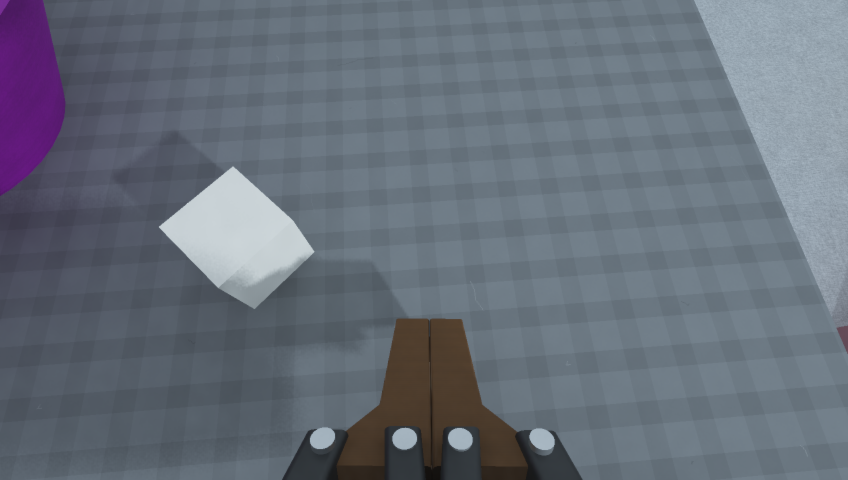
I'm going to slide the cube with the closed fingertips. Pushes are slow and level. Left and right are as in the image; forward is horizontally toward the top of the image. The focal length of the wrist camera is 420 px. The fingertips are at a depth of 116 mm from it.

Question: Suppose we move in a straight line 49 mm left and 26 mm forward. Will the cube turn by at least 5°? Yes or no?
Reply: No

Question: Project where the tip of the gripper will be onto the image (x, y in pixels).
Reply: (263, 250)

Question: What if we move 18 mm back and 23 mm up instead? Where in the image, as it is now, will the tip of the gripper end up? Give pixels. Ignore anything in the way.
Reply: (431, 408)

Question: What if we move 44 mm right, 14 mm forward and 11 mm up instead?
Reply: (596, 279)

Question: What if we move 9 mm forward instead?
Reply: (428, 306)
